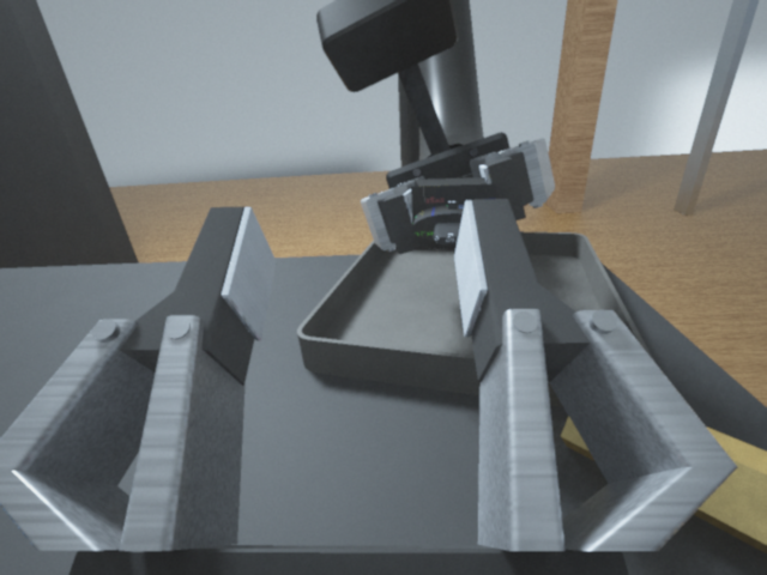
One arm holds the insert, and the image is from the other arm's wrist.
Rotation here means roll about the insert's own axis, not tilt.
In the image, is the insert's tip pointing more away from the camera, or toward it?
toward

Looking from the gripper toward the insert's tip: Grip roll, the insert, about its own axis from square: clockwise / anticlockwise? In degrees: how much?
anticlockwise, 16.4°
